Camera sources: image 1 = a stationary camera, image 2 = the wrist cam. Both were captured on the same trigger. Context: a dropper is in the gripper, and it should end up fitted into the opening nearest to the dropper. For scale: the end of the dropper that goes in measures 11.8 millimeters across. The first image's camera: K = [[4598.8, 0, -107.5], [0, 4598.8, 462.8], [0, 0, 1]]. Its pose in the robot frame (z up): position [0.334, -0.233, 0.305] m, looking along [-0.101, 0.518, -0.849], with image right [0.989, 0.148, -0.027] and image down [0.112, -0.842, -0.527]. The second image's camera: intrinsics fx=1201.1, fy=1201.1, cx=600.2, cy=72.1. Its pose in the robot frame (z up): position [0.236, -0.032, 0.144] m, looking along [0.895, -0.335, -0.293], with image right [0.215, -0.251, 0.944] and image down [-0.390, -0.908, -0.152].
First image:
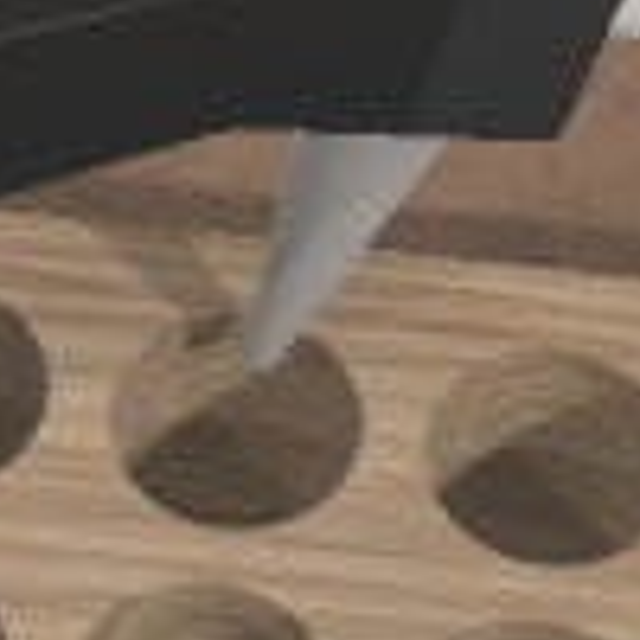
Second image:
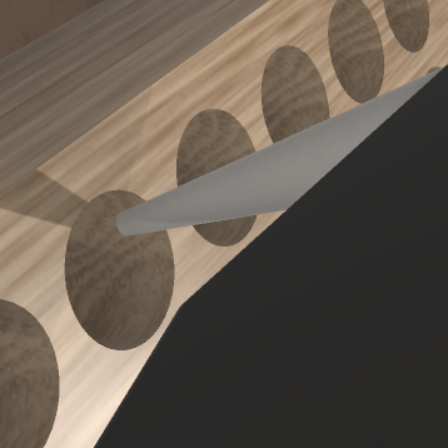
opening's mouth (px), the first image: [235, 420]
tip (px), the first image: [260, 352]

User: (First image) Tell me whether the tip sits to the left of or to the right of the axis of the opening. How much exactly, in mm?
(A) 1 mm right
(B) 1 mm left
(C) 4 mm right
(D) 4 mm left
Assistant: A

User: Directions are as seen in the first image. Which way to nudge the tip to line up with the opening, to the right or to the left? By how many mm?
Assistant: 1 mm left
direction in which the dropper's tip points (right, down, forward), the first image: [-0.20, 0.54, 0.82]
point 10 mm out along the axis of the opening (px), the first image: [241, 332]
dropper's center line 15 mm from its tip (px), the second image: [261, 182]
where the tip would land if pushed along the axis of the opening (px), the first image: [259, 363]

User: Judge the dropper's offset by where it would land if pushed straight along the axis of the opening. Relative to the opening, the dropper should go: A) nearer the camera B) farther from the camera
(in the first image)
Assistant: A

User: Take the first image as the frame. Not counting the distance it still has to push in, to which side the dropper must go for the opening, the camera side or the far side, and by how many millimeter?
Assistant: To the camera side, 4 mm.
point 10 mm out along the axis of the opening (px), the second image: [207, 258]
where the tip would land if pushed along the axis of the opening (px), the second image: [112, 226]

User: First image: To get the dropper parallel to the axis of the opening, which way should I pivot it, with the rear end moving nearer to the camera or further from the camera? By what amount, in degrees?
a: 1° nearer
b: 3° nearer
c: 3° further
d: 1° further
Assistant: b
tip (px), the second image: [123, 224]
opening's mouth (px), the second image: [122, 269]
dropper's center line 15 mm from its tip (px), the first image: [327, 213]

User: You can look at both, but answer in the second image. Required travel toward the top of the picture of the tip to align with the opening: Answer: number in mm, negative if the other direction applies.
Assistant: -4

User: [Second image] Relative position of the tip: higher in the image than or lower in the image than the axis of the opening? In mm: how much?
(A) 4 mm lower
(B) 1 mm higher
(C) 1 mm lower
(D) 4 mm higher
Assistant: D
